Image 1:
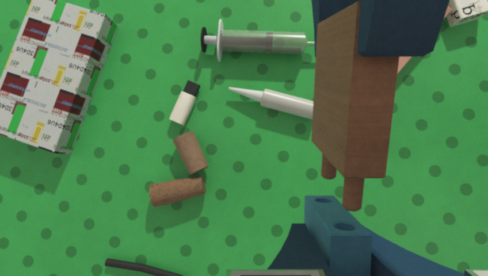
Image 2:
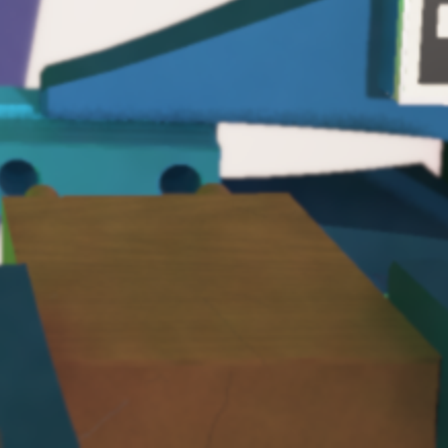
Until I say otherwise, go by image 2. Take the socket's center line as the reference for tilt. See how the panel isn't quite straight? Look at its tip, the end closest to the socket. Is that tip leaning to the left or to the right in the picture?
Left
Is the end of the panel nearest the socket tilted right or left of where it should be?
left
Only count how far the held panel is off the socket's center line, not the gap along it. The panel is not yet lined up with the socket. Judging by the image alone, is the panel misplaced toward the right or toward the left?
Toward the right
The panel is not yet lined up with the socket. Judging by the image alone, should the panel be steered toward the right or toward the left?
Toward the left
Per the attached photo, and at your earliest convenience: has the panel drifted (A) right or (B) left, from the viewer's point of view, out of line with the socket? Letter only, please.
A
